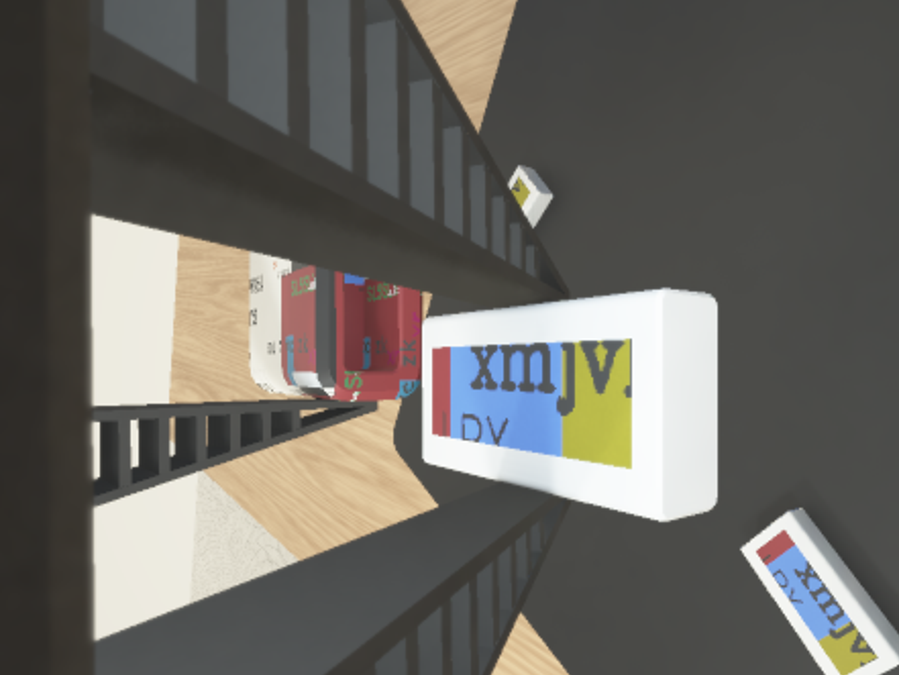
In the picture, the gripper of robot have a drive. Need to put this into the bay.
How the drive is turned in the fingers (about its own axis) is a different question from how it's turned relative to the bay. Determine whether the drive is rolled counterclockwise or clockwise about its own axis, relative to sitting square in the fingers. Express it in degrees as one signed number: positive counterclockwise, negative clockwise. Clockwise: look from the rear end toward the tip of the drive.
0
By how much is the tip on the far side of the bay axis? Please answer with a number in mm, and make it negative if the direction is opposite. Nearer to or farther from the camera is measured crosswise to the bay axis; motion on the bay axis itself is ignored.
3.8
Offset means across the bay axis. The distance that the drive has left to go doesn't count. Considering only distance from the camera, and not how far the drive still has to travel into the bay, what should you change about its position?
Move it closer to the camera
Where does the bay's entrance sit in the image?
(373, 306)
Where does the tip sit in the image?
(448, 389)
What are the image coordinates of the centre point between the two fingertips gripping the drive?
(541, 394)
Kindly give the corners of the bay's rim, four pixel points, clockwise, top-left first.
(345, 237), (400, 244), (400, 371), (345, 371)
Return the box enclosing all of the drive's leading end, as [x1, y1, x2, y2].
[423, 319, 471, 460]
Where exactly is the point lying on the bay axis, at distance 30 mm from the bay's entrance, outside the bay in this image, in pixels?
(431, 296)
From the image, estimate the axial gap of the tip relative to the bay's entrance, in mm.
28.4
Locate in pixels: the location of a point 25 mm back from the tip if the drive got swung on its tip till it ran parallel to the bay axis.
(513, 393)
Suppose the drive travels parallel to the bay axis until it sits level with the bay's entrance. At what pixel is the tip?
(392, 386)
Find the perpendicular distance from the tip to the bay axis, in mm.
21.2
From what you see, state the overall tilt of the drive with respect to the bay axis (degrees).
0
